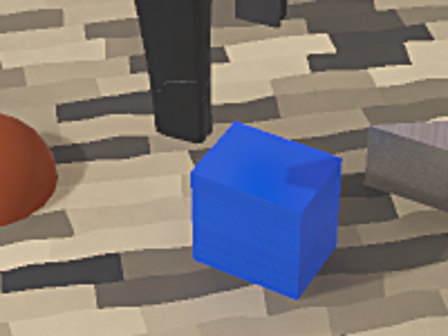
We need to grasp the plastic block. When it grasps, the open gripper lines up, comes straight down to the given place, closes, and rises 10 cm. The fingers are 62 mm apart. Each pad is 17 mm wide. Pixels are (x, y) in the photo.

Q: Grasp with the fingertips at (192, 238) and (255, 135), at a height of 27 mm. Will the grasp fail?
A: No
